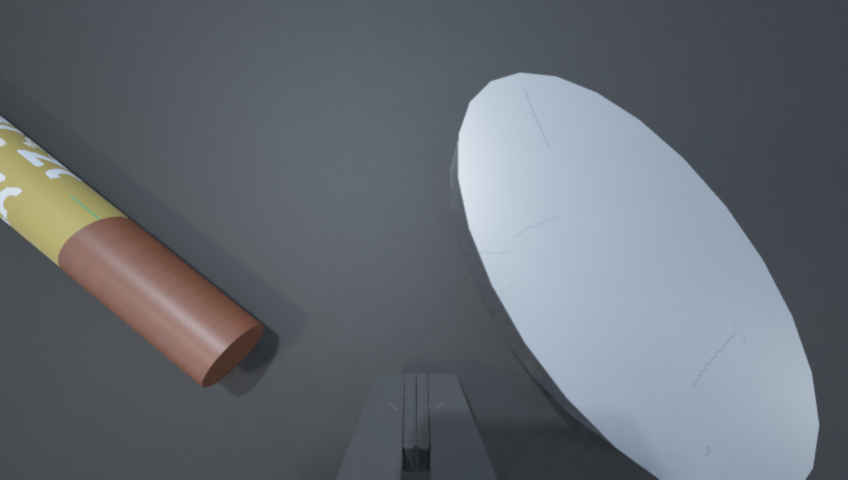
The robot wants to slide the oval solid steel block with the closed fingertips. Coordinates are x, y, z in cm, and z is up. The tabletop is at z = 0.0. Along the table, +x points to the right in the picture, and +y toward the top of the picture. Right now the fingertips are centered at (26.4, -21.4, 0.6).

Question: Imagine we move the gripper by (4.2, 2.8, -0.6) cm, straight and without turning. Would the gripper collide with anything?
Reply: Yes.

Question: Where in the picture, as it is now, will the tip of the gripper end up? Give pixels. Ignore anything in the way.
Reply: (584, 261)

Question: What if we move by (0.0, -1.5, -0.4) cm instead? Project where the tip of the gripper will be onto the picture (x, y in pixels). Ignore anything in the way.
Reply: (416, 449)

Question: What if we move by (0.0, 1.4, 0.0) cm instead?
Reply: (416, 320)

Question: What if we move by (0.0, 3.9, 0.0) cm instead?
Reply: (416, 213)

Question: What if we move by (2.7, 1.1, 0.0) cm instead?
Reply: (535, 332)
